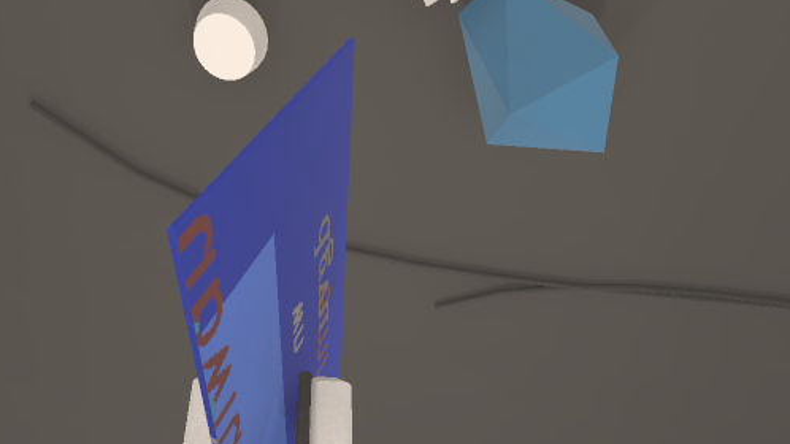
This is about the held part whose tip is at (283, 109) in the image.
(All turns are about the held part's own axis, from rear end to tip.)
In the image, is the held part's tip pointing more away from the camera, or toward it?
Toward

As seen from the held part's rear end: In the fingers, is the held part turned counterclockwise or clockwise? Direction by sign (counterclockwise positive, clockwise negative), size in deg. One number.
19

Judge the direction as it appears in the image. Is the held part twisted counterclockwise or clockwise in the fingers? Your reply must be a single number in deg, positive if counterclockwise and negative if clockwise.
-19

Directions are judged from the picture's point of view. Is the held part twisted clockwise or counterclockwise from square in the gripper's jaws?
Clockwise
